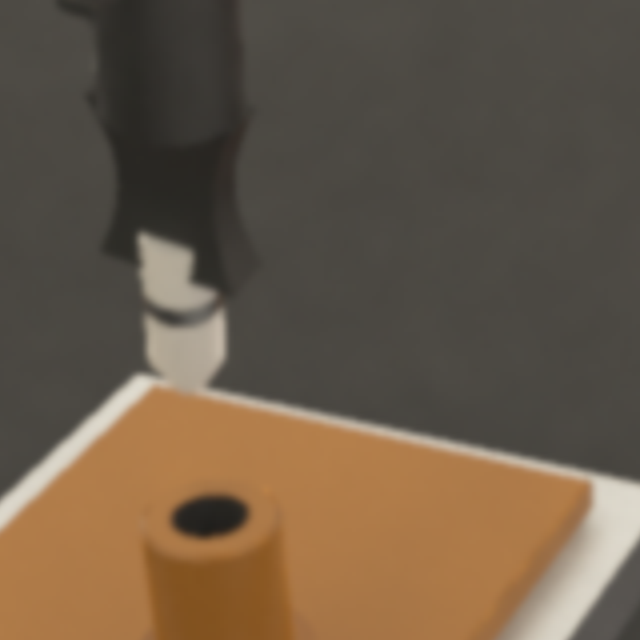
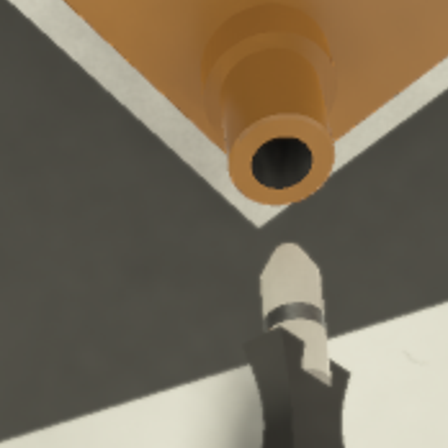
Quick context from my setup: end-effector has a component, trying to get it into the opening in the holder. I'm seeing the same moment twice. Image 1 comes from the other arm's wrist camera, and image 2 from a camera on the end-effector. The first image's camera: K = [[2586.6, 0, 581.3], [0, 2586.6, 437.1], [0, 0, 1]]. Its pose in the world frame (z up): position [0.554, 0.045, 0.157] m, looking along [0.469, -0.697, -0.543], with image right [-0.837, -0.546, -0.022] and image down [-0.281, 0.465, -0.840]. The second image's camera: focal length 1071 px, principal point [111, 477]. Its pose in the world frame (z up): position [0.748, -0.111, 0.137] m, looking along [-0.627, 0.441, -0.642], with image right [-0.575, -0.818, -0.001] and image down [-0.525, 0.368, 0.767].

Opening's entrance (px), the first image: [210, 516]
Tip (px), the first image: [188, 381]
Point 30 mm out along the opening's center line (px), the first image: [171, 200]
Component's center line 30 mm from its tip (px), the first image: [169, 85]
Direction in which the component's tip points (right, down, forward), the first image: [-0.06, 0.70, 0.71]
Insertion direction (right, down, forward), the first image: [0.02, 0.84, 0.54]
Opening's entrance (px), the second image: [281, 163]
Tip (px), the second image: [287, 251]
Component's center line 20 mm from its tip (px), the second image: [302, 417]
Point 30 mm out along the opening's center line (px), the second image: [314, 347]
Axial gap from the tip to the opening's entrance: 14 mm
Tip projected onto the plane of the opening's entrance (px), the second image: [274, 172]
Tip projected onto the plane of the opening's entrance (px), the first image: [206, 525]
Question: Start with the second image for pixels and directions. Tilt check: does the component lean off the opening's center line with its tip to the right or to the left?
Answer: Right
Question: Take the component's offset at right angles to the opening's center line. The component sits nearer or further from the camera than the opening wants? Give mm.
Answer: Further, 1 mm.
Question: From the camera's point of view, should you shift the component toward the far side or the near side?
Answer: The near side
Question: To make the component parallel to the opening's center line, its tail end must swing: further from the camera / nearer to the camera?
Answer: Nearer
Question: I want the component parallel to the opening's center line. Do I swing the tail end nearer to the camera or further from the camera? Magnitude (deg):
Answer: Nearer, 13°
